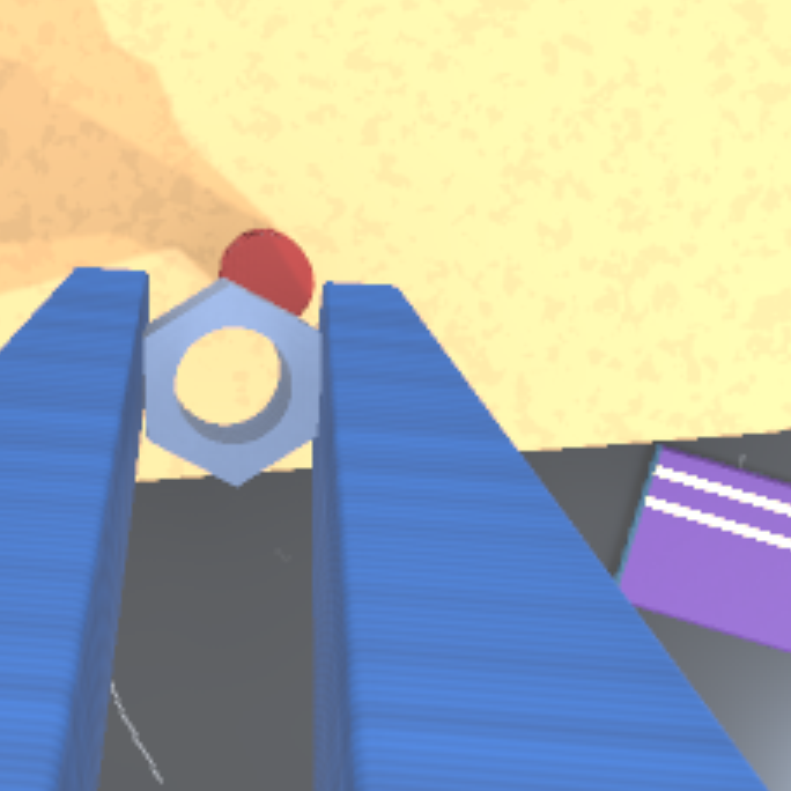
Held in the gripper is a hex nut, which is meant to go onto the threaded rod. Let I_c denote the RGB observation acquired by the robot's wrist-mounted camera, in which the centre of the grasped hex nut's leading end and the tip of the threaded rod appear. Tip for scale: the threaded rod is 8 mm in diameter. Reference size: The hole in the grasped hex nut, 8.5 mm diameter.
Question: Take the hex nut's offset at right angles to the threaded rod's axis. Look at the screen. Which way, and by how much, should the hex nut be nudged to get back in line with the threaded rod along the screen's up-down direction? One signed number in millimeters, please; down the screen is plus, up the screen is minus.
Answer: -6.7 mm
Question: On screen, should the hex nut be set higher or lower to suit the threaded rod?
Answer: higher
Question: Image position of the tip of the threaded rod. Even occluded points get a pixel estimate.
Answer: (266, 282)
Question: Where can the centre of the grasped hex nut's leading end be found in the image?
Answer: (225, 370)
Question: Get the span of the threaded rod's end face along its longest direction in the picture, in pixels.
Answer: 94 px
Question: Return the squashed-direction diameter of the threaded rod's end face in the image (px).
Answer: 93 px
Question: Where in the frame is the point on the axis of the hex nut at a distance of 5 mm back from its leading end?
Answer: (231, 381)
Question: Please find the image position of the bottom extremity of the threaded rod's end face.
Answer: (266, 328)
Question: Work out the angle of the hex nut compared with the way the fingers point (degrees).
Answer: 37°
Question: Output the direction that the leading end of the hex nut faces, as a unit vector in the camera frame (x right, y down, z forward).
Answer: [-0.05, -0.04, 1.00]
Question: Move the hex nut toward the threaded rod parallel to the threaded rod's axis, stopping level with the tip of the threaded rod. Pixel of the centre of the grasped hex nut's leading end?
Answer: (225, 363)
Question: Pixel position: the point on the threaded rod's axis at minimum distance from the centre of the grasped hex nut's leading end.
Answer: (268, 285)
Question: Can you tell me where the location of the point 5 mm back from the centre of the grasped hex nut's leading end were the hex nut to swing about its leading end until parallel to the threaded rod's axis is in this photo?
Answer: (225, 381)
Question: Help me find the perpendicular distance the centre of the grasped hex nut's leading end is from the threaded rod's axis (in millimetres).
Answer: 7.5 mm
